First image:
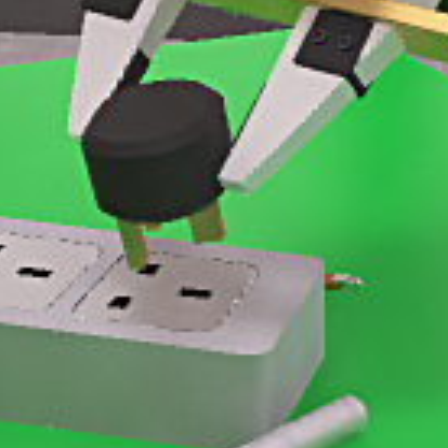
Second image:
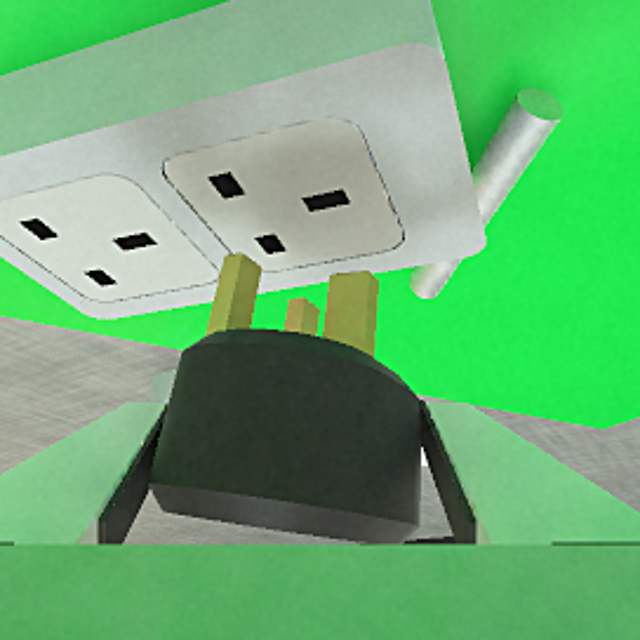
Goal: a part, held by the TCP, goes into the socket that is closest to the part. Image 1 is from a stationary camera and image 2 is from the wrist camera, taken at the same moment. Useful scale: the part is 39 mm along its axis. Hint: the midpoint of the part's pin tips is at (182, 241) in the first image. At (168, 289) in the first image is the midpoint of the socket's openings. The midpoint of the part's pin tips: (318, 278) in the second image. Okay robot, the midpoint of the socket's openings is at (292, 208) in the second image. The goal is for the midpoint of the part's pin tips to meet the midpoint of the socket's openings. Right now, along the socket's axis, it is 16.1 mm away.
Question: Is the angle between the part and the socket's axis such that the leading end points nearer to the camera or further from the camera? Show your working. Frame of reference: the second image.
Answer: If it were straight, the part would be seen about 60° from end-on
It's seen about 69° from end-on
Its back end leans 69 - 60 = 9° further from the camera, so its leading end points nearer to the camera
=> nearer
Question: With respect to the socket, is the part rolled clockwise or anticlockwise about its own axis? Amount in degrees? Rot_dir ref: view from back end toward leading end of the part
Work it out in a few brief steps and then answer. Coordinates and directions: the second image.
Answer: Across its leading end, its midline runs from (268, 283) to (374, 273)
Matched to the socket, that would run from (263, 279) to (378, 277)
So it's rolled about 9° anticlockwise
=> anticlockwise, 9°
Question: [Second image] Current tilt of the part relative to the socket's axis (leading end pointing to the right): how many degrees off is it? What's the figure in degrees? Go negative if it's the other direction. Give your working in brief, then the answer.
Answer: Leading end at (318, 278)
30 mm back along its center line: (294, 460)
If it were straight, that would be at (317, 457)
The difference has a component of 22.3 px to the left
At about 6.53 px/mm, that's 22.3 / 6.53 = 3.4 mm
Its back end leans asin(3.4 / 30) = 7° that way, so its leading end points to the right
=> +7
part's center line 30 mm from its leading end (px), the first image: (158, 140)
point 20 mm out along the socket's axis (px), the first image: (166, 223)
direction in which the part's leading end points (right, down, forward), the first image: [0.09, 0.85, 0.51]
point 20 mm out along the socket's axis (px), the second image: (287, 296)
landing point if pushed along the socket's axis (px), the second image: (319, 209)
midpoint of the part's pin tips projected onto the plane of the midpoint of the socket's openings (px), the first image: (184, 295)
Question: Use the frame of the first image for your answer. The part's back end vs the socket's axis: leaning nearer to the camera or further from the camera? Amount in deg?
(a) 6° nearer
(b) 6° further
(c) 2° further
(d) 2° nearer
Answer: d
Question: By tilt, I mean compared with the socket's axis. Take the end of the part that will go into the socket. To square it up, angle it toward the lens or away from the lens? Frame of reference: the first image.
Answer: Toward the lens
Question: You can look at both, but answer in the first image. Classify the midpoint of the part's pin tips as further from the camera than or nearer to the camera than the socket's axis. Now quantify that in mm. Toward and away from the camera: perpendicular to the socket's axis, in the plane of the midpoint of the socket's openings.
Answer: nearer, 3.9 mm
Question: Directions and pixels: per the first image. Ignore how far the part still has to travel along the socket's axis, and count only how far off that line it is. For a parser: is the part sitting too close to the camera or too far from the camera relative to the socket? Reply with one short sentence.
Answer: It is too close to the camera.
